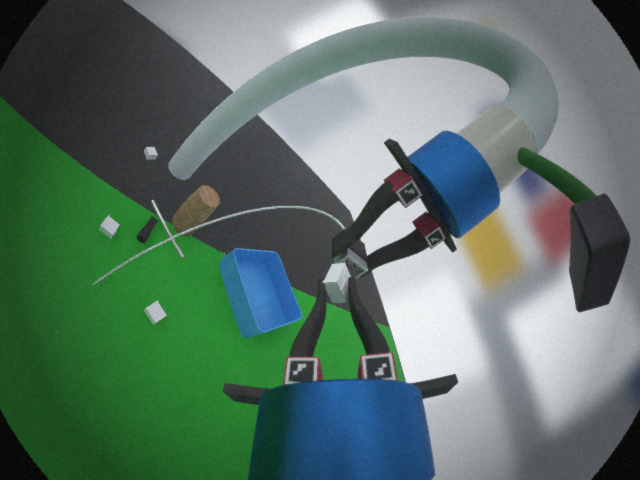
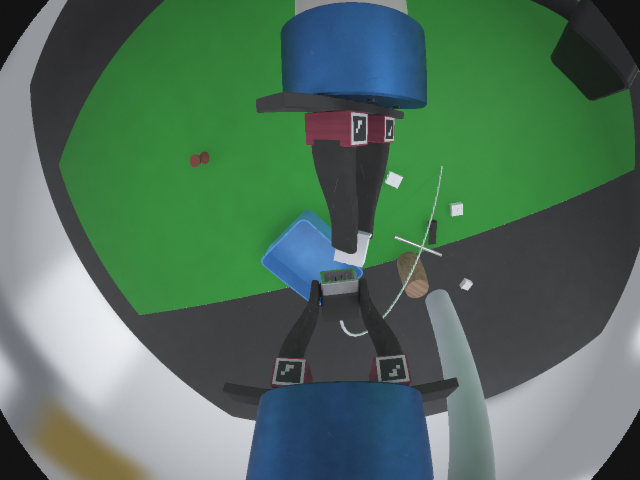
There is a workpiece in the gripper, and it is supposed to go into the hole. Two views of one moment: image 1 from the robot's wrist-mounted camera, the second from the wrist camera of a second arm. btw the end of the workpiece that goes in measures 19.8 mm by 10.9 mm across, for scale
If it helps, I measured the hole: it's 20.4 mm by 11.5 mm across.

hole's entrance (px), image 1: (351, 268)
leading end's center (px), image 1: (342, 272)
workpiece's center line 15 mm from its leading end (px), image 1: (337, 286)
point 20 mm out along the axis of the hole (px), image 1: (353, 286)
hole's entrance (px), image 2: (338, 275)
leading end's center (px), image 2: (349, 261)
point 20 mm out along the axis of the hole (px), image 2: (337, 250)
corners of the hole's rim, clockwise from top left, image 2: (323, 272), (351, 269), (354, 278), (324, 282)
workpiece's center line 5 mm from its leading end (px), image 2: (350, 255)
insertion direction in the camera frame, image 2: [0.08, 0.90, 0.43]
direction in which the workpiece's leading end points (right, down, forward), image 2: [-0.15, 0.96, 0.24]
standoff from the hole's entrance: 8.7 mm
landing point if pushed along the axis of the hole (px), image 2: (349, 272)
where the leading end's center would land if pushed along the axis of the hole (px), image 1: (342, 265)
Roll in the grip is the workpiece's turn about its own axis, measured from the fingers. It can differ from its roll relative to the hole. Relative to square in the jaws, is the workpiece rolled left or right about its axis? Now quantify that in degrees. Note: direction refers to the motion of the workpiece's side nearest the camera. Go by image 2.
18.5° right
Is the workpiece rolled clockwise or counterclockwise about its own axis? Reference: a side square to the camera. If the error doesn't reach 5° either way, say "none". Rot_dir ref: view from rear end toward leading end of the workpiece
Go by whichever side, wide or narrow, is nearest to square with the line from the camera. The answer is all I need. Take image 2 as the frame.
clockwise
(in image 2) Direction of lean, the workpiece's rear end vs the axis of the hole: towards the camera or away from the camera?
away
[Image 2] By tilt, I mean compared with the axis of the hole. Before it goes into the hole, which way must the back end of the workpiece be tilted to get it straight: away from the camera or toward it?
The back end must be tilted 13.1° toward the camera.
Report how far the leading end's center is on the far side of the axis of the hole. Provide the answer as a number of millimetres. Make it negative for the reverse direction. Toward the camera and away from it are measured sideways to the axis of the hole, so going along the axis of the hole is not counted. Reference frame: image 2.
3.7
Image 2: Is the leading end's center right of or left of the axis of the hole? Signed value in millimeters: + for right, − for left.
7.7
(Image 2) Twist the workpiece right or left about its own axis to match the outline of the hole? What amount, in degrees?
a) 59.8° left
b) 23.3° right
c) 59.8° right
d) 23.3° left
b
